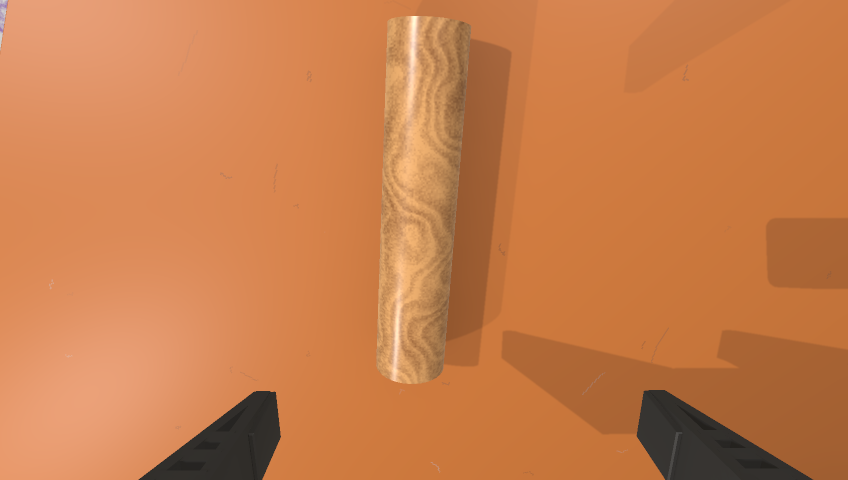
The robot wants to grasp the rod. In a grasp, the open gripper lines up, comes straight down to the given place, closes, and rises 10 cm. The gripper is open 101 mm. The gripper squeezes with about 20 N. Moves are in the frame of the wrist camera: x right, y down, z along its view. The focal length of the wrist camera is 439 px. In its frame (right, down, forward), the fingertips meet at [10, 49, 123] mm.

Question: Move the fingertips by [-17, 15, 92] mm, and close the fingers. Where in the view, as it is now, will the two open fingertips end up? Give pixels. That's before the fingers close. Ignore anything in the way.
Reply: [305, 370] and [512, 369]

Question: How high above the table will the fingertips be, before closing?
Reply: 17 mm

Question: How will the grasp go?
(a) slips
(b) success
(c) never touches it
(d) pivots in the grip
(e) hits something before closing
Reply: b

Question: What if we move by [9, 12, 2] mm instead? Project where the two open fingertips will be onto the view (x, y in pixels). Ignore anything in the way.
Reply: [311, 453] and [665, 451]

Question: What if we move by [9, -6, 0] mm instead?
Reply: [309, 394] and [670, 393]

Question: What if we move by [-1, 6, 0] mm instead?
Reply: [273, 435] and [634, 434]
